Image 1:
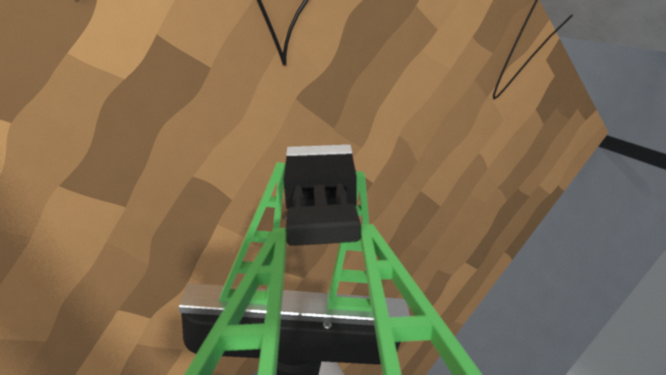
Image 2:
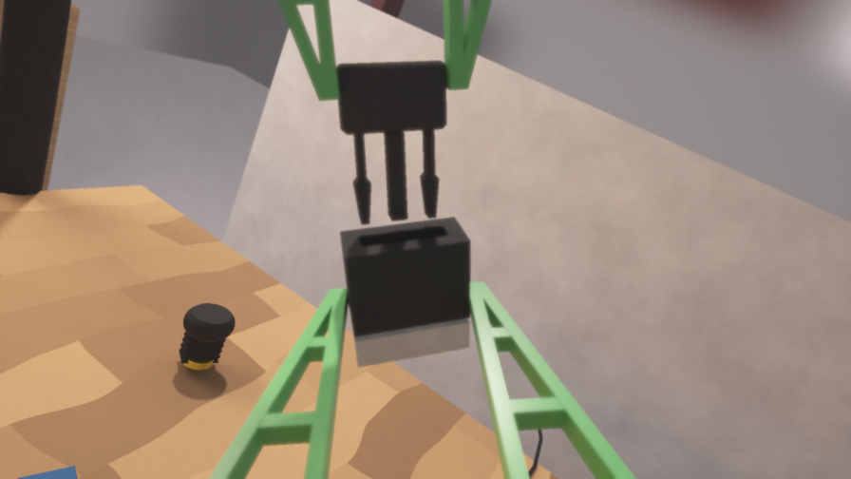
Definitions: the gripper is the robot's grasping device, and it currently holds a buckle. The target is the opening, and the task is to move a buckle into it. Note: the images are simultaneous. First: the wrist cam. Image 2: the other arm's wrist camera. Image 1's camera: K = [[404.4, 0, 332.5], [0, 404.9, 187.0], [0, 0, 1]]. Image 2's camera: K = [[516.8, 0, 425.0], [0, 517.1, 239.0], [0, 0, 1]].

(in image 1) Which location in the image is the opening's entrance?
(320, 193)
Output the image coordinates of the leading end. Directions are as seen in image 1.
(319, 189)
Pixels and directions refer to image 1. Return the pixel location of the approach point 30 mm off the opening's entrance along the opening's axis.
(322, 234)
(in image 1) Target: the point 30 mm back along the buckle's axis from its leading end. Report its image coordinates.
(322, 223)
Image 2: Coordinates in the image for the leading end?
(397, 218)
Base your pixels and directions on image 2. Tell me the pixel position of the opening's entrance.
(403, 236)
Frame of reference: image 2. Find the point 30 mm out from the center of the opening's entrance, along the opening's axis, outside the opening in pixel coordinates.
(397, 120)
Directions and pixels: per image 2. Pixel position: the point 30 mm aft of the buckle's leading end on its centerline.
(392, 99)
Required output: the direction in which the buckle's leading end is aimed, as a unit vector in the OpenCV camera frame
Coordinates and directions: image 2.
[0.03, 0.94, 0.35]
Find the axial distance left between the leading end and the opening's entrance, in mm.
3.4 mm
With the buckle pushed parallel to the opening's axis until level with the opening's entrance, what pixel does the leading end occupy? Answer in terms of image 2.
(398, 230)
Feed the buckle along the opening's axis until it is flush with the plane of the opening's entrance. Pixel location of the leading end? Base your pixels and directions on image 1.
(319, 185)
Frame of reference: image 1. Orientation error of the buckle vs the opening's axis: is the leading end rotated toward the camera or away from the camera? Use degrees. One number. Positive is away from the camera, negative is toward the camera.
7
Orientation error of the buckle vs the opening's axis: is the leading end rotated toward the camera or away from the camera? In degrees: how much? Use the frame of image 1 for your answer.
away, 7 degrees
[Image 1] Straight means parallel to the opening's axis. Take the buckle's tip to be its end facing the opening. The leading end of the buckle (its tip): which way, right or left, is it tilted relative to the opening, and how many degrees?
Left, 2°
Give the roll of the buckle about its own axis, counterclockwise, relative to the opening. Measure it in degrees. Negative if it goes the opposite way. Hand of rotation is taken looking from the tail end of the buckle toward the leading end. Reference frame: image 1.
0
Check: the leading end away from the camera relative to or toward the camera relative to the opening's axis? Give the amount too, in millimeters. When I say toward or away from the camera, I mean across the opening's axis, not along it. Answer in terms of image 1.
toward, 3.7 mm
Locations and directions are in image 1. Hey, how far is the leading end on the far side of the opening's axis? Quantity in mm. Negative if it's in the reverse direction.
-3.7
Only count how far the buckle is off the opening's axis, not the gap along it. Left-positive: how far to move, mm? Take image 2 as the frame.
-1.2 mm
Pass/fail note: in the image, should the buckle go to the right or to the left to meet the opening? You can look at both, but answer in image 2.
To the right
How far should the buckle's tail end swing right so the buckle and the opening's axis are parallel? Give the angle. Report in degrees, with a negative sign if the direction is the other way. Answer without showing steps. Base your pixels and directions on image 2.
-1
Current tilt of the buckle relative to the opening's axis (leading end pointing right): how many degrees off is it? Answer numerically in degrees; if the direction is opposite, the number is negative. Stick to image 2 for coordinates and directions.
-1
